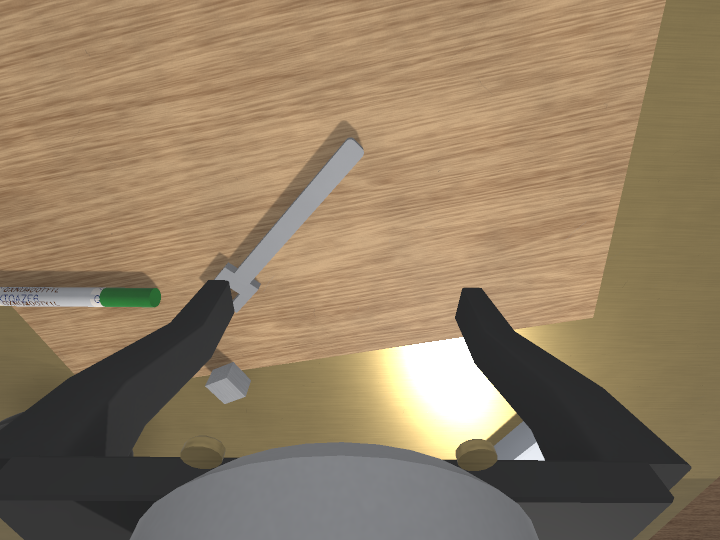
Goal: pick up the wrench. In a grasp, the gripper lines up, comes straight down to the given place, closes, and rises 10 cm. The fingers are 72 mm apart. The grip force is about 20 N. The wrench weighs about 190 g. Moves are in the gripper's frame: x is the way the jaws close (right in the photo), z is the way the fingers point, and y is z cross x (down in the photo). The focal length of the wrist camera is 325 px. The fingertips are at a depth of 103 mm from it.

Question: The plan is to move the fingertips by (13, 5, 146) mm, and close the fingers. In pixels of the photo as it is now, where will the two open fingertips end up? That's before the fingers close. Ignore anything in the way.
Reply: (317, 184) and (418, 188)

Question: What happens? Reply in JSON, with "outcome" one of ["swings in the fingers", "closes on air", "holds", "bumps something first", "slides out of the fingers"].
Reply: {"outcome": "bumps something first"}
